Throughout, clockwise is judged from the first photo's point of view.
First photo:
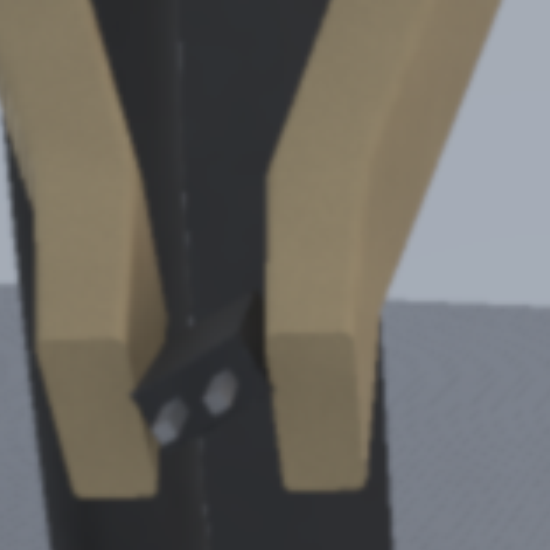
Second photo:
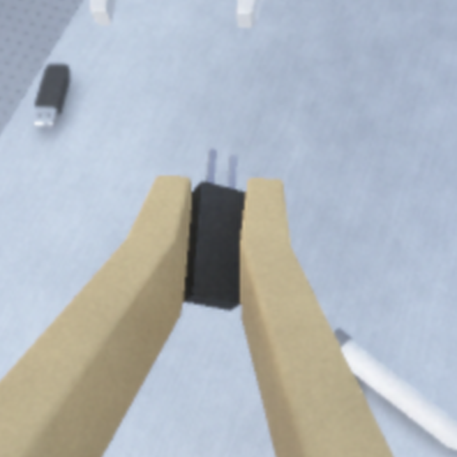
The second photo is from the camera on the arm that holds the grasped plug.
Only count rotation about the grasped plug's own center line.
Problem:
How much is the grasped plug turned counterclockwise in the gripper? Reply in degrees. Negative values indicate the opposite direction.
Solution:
28

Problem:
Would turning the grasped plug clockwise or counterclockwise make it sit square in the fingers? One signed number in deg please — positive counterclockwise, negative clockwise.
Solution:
-28
